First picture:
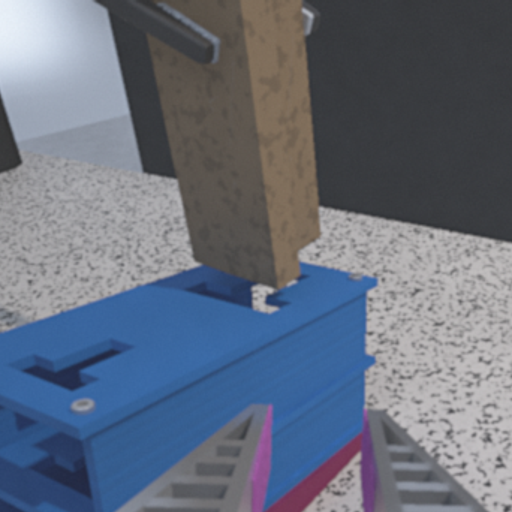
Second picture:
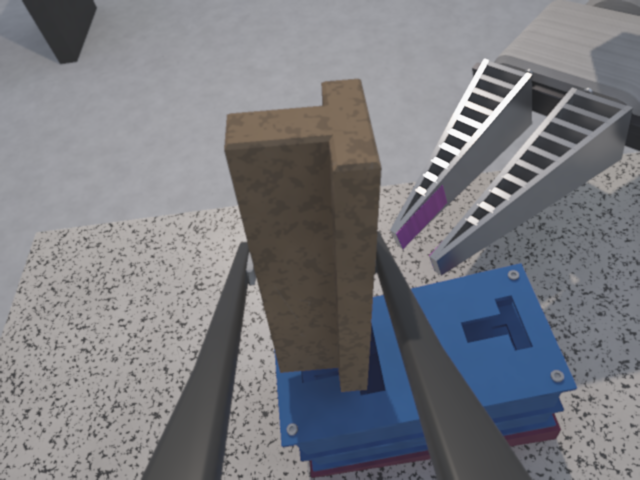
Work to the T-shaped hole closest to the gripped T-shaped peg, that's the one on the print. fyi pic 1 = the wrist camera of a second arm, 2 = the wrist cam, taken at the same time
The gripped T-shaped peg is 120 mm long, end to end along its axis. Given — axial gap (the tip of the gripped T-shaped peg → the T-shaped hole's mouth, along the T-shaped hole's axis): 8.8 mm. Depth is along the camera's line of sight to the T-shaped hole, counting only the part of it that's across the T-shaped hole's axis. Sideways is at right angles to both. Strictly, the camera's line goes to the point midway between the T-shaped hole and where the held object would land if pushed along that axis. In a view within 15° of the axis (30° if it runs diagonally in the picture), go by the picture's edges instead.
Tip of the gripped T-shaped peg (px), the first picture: (272, 255)
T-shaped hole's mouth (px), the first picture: (261, 285)
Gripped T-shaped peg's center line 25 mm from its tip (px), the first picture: (262, 181)
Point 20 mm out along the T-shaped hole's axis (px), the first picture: (258, 224)
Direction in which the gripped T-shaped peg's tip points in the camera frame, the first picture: [0.02, 0.81, 0.59]
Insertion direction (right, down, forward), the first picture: [-0.03, 0.91, 0.42]
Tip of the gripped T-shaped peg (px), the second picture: (320, 355)
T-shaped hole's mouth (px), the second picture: (338, 359)
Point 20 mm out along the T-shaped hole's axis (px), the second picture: (328, 341)
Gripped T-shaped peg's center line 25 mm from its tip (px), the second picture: (317, 325)
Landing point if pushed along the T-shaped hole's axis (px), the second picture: (325, 362)
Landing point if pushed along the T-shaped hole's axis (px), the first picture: (273, 280)

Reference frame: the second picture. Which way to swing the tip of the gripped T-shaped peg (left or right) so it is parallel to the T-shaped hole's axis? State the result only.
Right

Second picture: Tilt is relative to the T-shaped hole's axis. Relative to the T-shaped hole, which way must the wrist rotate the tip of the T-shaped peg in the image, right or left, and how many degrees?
Right, 12 degrees

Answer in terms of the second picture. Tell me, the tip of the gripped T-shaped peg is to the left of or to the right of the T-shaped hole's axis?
Left

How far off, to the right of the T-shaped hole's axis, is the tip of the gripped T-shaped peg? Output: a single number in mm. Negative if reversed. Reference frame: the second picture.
-5.8

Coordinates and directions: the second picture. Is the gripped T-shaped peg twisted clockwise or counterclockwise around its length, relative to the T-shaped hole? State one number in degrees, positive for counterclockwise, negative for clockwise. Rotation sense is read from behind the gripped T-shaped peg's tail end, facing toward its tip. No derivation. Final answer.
-2

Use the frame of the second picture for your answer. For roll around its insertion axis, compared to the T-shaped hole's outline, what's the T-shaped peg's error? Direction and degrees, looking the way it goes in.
Clockwise 2°

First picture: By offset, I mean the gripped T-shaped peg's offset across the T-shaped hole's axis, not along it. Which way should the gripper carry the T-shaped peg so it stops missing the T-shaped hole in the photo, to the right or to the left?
It should carry it to the left.

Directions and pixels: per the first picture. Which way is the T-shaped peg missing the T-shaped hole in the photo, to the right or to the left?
It's missing it to the right.

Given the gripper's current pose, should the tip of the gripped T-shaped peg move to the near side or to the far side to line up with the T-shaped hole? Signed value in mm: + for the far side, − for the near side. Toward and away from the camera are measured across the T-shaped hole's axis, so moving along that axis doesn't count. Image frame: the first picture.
-4.7

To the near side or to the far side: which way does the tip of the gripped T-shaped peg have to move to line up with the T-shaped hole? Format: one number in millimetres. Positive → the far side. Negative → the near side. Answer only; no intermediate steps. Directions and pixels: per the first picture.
-4.7
